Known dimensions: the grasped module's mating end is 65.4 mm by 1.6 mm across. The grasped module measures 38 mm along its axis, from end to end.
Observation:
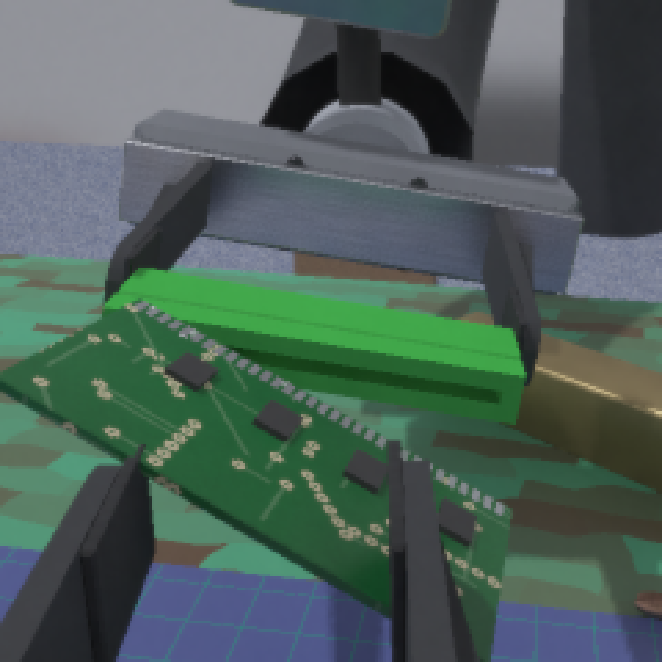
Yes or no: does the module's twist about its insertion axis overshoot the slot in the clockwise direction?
Yes
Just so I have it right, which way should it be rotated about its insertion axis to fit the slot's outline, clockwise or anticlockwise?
Anticlockwise
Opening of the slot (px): (311, 366)
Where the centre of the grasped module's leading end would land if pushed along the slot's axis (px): (330, 358)
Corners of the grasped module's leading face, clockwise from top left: (146, 301), (505, 504), (500, 513), (142, 310)
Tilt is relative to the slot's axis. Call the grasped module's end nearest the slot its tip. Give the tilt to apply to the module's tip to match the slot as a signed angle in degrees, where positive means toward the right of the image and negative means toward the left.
-11°
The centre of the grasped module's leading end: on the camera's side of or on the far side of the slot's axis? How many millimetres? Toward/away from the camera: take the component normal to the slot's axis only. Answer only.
Camera's side, 2.2 mm
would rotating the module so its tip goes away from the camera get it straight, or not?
no
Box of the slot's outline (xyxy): [122, 328, 500, 403]
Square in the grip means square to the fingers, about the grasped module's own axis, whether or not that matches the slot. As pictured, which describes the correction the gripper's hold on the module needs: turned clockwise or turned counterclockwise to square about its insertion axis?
It needs to be turned counterclockwise.
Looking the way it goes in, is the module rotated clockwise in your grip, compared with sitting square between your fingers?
Yes
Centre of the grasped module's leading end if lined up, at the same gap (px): (299, 413)
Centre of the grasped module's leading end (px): (320, 405)
